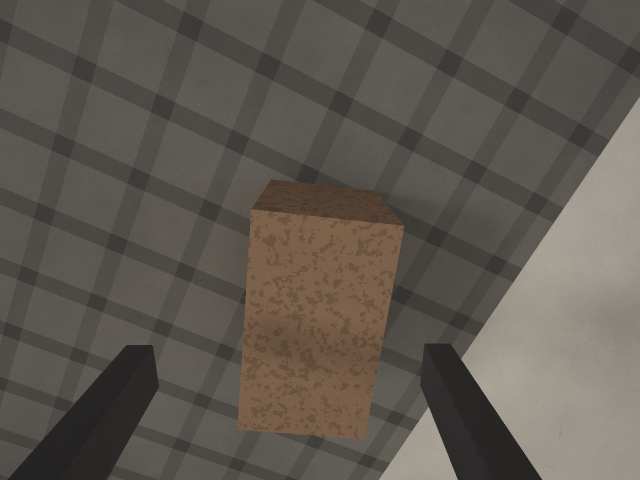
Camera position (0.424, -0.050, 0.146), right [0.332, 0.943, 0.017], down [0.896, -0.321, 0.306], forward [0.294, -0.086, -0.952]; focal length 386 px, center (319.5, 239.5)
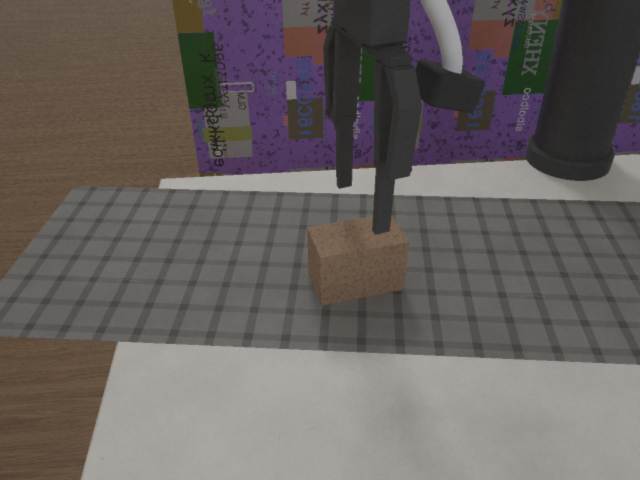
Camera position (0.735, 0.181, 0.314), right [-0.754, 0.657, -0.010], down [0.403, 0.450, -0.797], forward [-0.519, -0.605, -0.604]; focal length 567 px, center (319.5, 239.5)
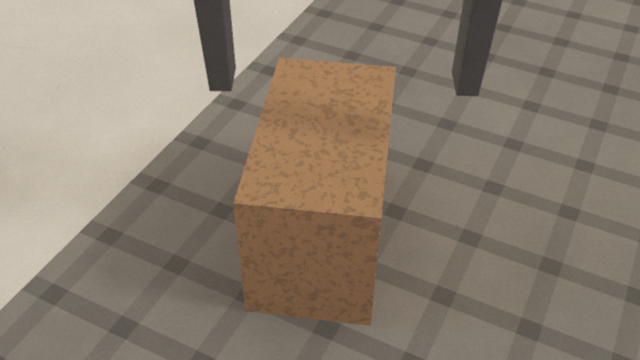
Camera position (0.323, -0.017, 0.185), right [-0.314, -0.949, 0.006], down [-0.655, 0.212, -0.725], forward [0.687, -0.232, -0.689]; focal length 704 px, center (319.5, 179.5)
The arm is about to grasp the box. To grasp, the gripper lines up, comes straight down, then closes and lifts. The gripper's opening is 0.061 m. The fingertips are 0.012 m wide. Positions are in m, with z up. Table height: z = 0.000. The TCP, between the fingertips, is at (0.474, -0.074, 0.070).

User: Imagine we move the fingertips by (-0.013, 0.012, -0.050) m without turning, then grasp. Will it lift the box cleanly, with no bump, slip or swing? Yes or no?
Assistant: Yes

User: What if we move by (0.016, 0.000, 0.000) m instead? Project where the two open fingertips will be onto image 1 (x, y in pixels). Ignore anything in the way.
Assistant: (186, 419) and (438, 417)

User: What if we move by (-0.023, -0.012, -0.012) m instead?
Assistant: (86, 275) and (336, 274)
